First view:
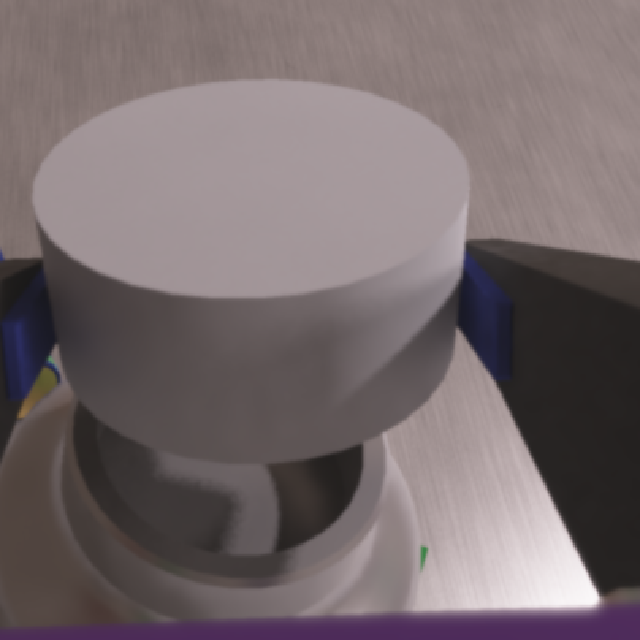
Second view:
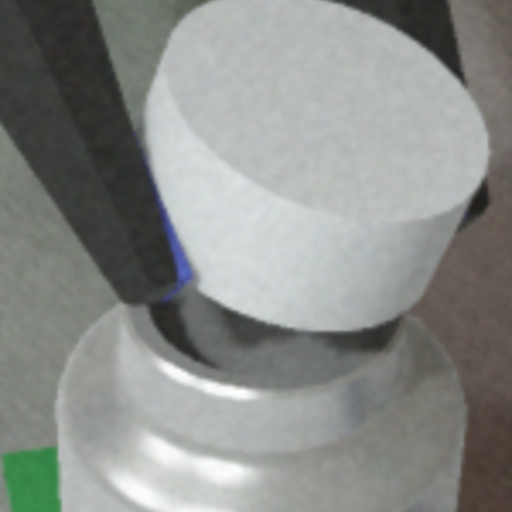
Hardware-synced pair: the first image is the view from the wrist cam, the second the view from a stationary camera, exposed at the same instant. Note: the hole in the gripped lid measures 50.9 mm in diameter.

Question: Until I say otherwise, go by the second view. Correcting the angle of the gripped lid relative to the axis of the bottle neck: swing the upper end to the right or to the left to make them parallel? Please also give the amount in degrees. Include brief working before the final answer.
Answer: Leading end at x=279, y=212
20 mm back along its center line: x=318, y=124
If it were straight, that would be at x=283, y=115
The difference has a component of 35.5 px to the right
At about 6.17 px/mm, that's 35.5 / 6.17 = 5.8 mm
Its upper end leans asin(5.8 / 20) = 17° that way, so its leading end points to the left
So: 17 degrees left
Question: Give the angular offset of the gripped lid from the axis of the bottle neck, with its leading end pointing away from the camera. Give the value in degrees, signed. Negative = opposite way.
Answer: 3
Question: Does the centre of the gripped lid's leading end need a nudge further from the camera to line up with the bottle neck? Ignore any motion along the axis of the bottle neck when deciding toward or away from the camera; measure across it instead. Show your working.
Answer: The second view: leading end at x=279, y=212, bottle neck at x=264, y=297
The first view: leading end at x=256, y=326, bottle neck at x=232, y=434
Let g be the gap along the axis, d the offset away from the second view's camera, and s the offset to the right in the second view
s ≈ 2.1 mm
In the second view it looks 14.4 mm out along the axis: 0.76 g + 0.65 d = 14.4
In the first view it looks 15.3 mm out along the axis: 0.59 g - 0.74 d + 0.31 s = 15.3
Solving: g = 21.3 mm, d = -2.8 mm
So: yes
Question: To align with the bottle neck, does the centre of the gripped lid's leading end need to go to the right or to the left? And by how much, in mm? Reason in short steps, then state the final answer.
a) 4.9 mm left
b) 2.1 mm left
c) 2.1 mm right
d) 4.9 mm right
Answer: Leading end at x=279, y=212, bottle neck at x=264, y=297
Gap along the axis ≈ 21.2 mm
Pushed straight on, it lands at x=276, y=308
Its miss has a component of 12.2 px to the right
Scale that way ≈ 5.75 px/mm
Offset = 12.2 / 5.75 = 2.1 mm
So: b
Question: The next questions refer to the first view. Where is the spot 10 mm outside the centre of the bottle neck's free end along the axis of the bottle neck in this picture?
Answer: x=243, y=394
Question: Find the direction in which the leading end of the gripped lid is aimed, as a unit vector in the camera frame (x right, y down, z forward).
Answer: [0.04, 0.81, 0.58]
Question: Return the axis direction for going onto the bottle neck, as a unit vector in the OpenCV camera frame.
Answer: [-0.18, 0.67, 0.72]
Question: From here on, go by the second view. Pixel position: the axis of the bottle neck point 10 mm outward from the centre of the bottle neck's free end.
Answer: x=265, y=253
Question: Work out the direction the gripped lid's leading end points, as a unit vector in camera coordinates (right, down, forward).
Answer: [-0.29, 0.70, 0.65]
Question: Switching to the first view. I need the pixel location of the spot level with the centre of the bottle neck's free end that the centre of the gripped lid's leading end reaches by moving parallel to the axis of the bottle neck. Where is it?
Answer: x=231, y=415
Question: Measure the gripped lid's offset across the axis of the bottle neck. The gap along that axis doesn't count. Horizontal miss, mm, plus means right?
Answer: -0.9 mm
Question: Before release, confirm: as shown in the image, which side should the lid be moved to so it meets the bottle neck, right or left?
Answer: Right
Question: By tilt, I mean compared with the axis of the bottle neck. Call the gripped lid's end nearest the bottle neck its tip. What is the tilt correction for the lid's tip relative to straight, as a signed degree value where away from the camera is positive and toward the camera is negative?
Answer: +9°
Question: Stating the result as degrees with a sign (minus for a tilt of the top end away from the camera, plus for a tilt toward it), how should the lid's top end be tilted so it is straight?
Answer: +9°
